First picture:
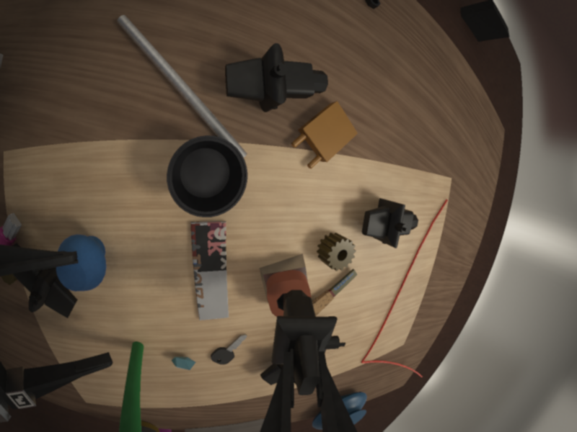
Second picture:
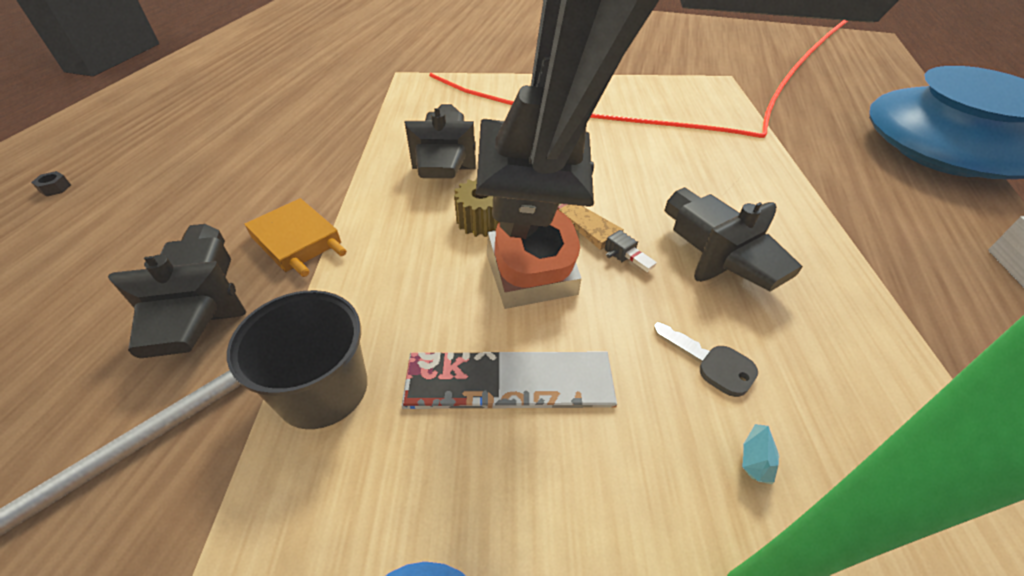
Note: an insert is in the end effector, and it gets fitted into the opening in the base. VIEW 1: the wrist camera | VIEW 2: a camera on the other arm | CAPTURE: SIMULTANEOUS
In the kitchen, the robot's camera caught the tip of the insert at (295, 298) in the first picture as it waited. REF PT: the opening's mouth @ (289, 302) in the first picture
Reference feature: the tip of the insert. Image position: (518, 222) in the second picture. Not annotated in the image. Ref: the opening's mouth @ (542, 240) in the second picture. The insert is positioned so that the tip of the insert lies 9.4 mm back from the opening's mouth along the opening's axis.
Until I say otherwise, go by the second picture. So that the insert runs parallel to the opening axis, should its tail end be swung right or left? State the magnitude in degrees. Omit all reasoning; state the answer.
4° left

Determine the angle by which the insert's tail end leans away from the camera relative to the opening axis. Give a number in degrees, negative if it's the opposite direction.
-1
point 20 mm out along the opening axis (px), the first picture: (292, 321)
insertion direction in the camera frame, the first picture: [-0.10, -0.30, 0.95]
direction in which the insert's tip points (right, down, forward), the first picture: [-0.07, -0.37, 0.93]
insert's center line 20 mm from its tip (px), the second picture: (526, 192)
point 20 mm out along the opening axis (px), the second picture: (549, 211)
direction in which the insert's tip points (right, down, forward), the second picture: [-0.15, 0.42, 0.89]
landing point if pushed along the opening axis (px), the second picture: (515, 235)
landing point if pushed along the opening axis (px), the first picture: (293, 289)
